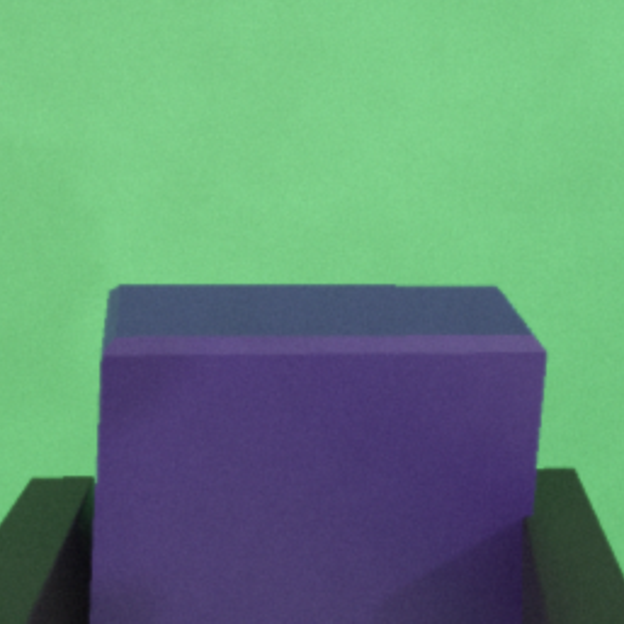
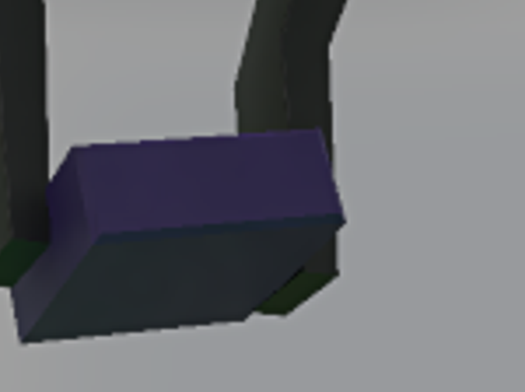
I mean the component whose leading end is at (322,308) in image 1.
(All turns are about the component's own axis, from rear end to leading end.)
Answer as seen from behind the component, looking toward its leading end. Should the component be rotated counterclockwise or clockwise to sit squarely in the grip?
Counterclockwise
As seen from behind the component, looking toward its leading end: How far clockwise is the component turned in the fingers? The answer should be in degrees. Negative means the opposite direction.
+10
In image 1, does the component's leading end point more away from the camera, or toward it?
Toward
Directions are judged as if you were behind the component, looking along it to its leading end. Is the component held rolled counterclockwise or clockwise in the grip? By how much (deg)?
Clockwise, 10°
